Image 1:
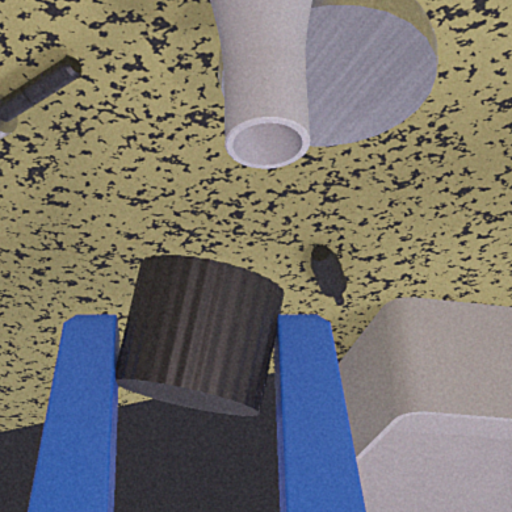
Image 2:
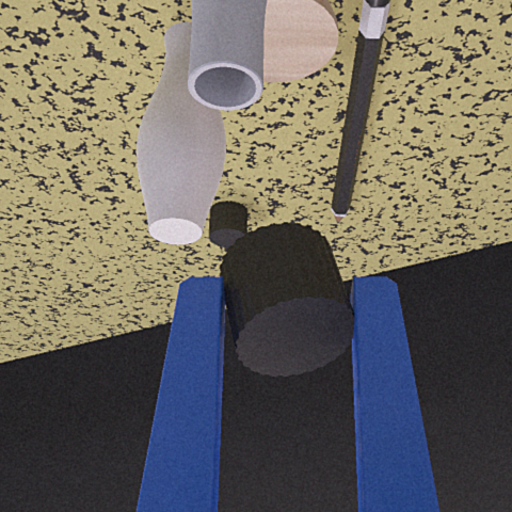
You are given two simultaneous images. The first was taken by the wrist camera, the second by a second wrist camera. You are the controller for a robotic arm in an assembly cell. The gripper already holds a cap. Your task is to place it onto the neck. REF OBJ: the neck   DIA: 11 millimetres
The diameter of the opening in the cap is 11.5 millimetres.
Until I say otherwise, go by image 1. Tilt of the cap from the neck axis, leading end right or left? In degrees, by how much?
13° right
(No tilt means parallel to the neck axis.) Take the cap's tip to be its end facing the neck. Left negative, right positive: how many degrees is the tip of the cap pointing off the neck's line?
13°
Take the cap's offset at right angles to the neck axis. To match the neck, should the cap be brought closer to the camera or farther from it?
Farther
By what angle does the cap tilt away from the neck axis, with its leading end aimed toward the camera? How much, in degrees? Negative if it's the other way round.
15
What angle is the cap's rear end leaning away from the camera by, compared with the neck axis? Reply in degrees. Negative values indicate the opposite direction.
15
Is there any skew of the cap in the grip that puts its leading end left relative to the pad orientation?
No
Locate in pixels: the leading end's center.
(212, 278)
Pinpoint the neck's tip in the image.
(267, 144)
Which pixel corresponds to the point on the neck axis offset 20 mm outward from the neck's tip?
(273, 280)
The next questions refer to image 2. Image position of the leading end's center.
(275, 264)
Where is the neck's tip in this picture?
(225, 87)
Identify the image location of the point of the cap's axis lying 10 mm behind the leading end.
(291, 318)
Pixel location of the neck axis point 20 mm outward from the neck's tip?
(220, 204)
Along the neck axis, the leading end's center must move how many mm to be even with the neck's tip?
24.6 mm
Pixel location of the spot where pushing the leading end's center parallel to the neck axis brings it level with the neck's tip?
(277, 123)
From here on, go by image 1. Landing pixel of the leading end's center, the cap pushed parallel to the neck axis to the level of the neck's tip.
(210, 102)
